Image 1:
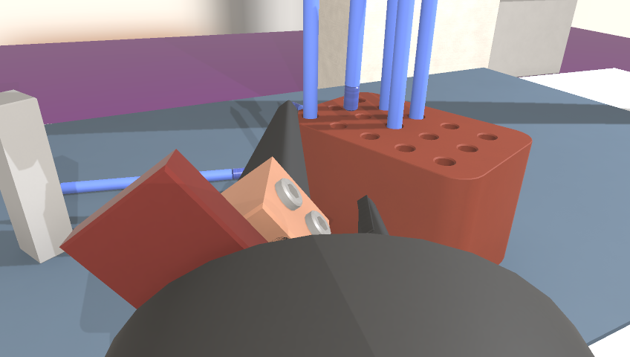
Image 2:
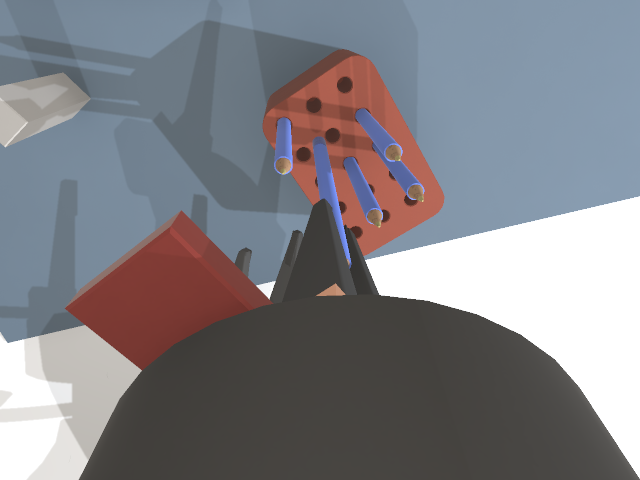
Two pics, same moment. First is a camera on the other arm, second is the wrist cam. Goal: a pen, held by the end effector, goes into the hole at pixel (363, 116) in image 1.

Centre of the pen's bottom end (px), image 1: [350, 109]
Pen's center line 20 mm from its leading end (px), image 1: [353, 70]
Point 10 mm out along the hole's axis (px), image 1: [364, 97]
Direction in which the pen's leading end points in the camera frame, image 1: [-0.03, 0.84, 0.54]
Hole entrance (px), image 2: [332, 135]
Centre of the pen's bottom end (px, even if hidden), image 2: [318, 142]
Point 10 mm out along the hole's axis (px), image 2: [334, 139]
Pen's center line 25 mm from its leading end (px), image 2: [321, 158]
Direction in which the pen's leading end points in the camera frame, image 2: [-0.06, -0.51, 0.86]
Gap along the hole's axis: 5.1 mm
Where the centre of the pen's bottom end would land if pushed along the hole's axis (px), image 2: [318, 140]
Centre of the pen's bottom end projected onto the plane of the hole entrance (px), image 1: [349, 118]

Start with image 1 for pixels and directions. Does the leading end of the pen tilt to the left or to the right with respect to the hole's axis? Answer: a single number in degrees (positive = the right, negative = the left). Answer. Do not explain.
-1.4

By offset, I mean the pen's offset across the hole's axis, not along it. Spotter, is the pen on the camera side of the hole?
Yes

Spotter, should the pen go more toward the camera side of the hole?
No

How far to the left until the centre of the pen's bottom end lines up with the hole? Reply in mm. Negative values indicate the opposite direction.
-6.7

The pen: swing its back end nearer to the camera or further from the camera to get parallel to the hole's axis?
Further

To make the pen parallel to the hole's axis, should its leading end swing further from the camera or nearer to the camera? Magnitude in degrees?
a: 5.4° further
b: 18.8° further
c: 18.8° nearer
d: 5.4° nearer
d
